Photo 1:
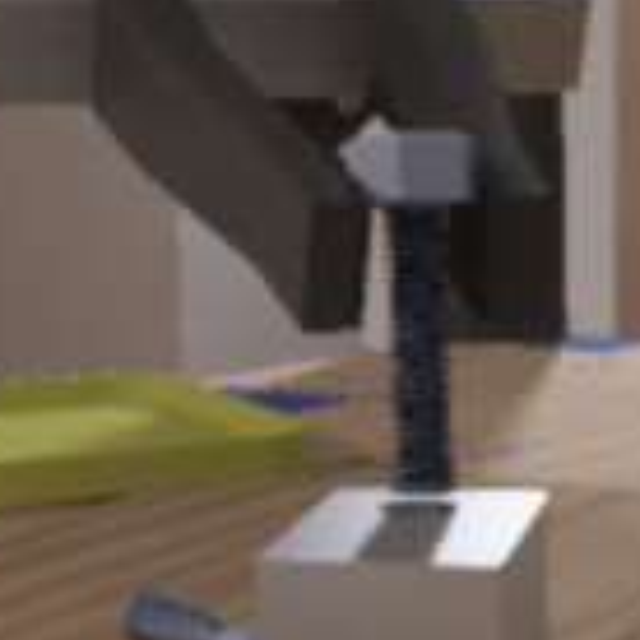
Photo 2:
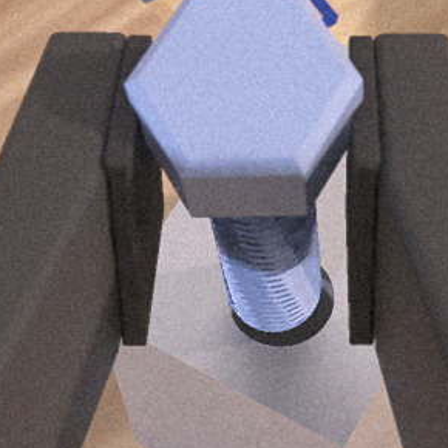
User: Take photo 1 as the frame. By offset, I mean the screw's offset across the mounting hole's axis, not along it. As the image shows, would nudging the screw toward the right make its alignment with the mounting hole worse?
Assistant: Yes
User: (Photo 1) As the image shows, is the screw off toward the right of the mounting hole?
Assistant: Yes
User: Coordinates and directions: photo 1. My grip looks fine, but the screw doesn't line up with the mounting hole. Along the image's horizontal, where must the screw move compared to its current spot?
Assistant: To the left of it.
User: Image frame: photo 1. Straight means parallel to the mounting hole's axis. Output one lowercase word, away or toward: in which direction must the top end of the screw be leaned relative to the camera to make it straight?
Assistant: toward
